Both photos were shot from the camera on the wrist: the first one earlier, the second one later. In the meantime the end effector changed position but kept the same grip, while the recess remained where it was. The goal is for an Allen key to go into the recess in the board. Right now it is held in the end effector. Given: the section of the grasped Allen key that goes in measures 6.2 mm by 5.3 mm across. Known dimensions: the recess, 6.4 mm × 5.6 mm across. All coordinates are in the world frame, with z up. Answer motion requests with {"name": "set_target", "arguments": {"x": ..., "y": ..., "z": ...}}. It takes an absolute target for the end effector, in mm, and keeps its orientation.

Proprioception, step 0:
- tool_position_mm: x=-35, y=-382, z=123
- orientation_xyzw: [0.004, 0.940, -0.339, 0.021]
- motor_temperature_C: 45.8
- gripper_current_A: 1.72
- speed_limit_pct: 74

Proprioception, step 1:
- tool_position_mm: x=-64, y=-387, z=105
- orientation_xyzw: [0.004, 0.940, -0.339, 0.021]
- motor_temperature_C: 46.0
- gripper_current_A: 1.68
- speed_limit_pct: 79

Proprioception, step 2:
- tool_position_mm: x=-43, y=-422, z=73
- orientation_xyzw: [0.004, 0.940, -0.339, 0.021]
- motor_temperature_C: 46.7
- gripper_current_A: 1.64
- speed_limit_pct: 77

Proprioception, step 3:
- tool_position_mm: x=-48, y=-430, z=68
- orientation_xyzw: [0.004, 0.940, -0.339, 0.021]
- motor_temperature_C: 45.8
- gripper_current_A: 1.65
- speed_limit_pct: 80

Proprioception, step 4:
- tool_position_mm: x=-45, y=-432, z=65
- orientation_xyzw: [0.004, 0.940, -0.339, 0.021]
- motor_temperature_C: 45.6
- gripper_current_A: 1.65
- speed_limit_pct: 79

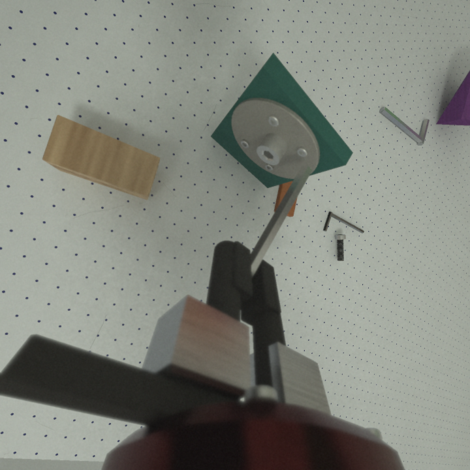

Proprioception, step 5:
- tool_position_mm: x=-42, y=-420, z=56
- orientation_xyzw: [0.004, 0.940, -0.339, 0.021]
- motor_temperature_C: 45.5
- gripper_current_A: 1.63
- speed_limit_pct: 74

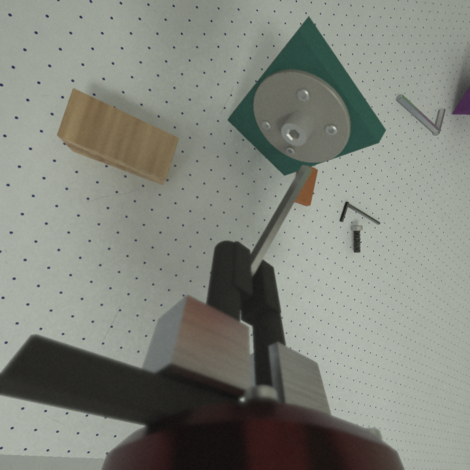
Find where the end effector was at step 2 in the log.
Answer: x=-43, y=-422, z=73
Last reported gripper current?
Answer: 1.63 A
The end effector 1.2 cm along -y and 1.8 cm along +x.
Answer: {"name": "set_target", "arguments": {"x": -24, "y": -432, "z": 56}}
